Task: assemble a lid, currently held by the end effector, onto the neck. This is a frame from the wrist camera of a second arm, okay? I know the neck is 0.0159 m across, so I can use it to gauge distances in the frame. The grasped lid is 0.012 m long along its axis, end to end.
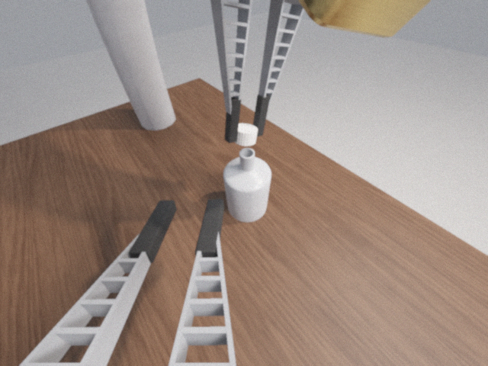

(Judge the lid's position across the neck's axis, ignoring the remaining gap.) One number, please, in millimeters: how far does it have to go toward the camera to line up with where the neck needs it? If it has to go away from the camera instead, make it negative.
-2.9 mm
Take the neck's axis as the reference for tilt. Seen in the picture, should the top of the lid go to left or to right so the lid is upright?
left
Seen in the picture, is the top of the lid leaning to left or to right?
right
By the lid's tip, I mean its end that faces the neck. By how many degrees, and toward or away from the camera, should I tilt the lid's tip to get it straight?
12.1 degrees, away from the camera.
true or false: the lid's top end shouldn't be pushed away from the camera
true
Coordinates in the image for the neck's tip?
(247, 152)
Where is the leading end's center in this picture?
(244, 140)
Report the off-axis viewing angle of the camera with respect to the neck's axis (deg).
47.7 degrees
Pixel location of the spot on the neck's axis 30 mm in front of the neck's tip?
(247, 128)
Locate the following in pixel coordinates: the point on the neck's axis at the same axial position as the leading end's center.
(247, 138)
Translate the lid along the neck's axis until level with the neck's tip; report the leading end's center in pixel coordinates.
(244, 154)
